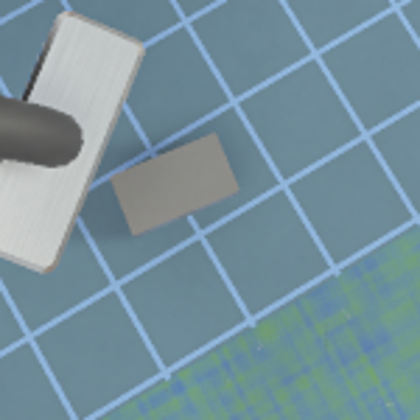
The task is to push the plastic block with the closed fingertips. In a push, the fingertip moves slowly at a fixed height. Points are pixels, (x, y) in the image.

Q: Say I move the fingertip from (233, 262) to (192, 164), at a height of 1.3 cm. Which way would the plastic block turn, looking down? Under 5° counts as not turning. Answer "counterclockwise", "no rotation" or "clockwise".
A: counterclockwise
